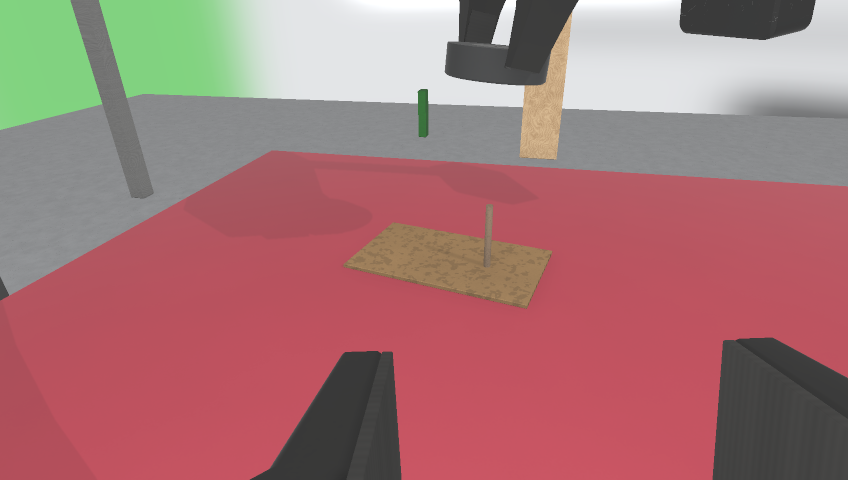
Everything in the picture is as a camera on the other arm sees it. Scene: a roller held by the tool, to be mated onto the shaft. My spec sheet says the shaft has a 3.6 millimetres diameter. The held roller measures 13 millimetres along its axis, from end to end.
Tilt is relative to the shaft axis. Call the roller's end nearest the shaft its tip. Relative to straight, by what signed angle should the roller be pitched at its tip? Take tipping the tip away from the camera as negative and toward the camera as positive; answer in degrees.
-3.3°
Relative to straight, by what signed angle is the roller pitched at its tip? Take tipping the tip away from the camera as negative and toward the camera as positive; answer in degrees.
+3.3°
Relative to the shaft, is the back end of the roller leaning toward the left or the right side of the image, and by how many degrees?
Toward the right side, 5.3 degrees
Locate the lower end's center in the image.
[494, 78]
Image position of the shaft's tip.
[489, 205]
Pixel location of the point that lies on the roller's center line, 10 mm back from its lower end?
[497, 54]
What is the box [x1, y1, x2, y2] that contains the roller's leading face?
[444, 71, 545, 85]
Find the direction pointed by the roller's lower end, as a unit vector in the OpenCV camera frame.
[-0.08, 0.91, 0.41]
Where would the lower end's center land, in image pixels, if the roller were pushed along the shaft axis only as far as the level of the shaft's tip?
[488, 204]
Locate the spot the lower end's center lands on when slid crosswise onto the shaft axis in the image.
[495, 78]
